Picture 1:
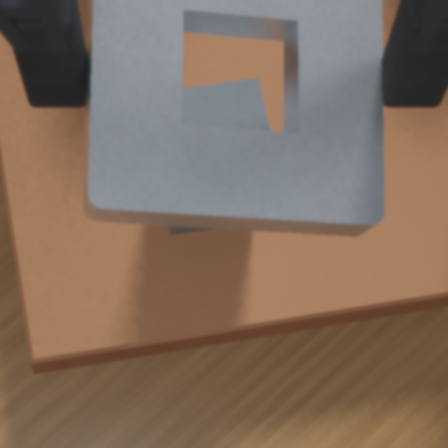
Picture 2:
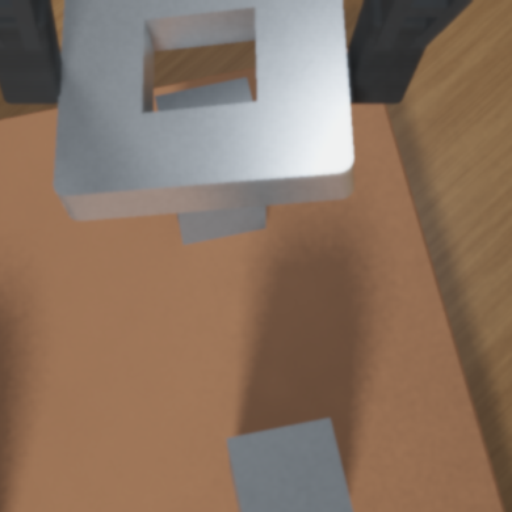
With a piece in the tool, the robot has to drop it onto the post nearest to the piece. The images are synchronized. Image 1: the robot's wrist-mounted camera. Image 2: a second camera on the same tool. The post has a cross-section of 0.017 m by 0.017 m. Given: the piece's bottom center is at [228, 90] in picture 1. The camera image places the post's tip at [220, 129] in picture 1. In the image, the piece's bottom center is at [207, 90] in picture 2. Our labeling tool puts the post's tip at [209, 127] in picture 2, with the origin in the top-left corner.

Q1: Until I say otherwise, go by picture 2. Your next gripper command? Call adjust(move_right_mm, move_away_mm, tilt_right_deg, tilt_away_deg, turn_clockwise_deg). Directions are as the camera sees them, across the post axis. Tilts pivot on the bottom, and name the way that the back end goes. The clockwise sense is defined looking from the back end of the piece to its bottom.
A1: adjust(-0.1, 0.8, 6, -5, -11)
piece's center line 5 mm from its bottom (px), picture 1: [236, 79]
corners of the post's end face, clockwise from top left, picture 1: [163, 90], [259, 77], [278, 168], [181, 182]
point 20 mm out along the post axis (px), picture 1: [234, 78]
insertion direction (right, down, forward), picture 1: [-0.08, 0.23, 0.97]
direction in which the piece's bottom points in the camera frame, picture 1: [-0.19, 0.15, 0.97]
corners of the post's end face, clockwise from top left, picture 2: [154, 95], [246, 77], [266, 159], [171, 178]
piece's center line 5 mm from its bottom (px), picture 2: [202, 72]
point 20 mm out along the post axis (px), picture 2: [204, 66]
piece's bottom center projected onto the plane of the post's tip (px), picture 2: [210, 131]
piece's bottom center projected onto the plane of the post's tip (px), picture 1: [219, 124]
